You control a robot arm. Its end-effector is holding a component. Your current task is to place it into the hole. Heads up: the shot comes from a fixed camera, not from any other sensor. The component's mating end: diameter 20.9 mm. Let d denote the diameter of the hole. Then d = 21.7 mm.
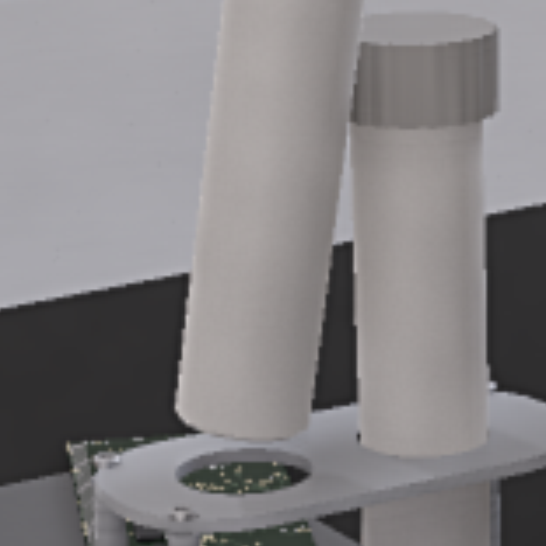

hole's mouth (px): (244, 471)
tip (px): (241, 420)
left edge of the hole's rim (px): (175, 474)
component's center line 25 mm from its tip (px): (260, 268)
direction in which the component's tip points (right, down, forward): [-0.16, 0.93, 0.33]
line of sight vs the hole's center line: 71°
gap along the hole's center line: 0.82 cm
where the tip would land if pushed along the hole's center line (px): (244, 470)

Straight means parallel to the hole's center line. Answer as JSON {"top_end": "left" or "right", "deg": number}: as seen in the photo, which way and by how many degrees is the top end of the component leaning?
{"top_end": "right", "deg": 9}

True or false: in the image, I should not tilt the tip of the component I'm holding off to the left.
True
